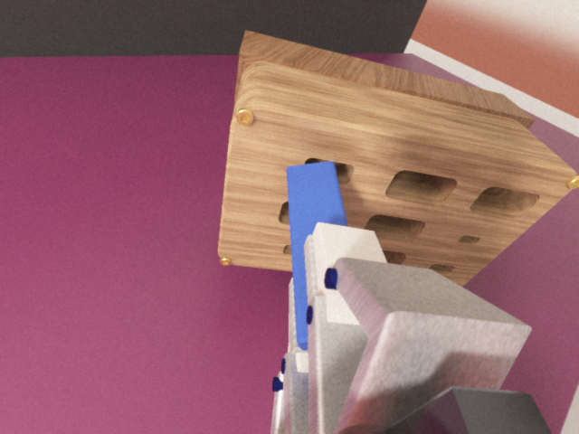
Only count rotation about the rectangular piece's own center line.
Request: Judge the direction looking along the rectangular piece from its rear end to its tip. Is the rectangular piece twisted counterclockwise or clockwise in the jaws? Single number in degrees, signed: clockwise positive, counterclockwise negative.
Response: -20
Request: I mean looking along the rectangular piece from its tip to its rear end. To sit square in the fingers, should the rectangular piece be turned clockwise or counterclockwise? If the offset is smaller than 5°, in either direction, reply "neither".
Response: counterclockwise
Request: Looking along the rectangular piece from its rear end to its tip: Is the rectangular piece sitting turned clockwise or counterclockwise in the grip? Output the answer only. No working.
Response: counterclockwise
